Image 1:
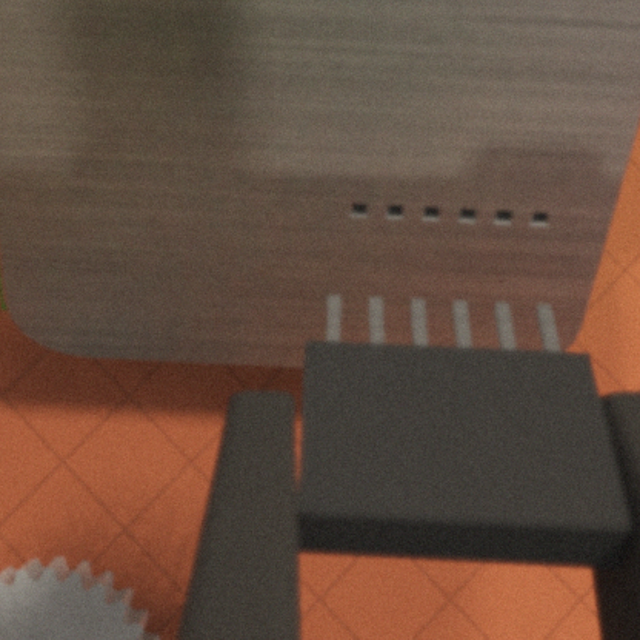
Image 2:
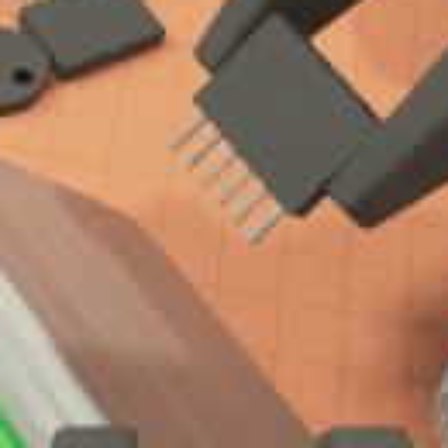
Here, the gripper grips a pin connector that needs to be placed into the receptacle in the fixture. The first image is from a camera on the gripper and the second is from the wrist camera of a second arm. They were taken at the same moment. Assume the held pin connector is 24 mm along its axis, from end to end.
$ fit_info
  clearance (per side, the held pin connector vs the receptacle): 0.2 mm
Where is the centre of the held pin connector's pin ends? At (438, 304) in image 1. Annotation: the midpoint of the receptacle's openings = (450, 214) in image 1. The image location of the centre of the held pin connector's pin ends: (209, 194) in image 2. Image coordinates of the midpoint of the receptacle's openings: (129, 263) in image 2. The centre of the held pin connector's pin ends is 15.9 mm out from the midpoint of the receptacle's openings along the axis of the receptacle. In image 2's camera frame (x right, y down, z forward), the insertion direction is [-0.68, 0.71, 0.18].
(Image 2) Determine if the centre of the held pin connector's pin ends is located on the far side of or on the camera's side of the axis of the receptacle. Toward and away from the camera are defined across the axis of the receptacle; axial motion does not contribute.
camera's side

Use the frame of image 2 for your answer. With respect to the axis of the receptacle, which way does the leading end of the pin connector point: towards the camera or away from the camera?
away

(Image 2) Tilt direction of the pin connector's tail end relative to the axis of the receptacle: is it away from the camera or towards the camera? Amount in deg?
towards, 6°

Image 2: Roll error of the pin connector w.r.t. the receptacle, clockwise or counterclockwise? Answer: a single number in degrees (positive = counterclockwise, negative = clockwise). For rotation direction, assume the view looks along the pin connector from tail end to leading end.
2

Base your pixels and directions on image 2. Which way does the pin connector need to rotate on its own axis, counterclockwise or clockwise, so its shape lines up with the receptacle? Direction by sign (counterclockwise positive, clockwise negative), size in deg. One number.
-2
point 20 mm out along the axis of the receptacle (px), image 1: (471, 378)
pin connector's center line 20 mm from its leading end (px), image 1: (455, 493)
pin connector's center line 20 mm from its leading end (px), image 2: (311, 92)
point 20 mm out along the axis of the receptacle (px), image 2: (229, 166)
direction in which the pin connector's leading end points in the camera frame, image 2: [-0.64, 0.71, 0.28]
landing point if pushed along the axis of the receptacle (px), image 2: (127, 274)
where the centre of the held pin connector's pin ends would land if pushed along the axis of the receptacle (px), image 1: (424, 179)
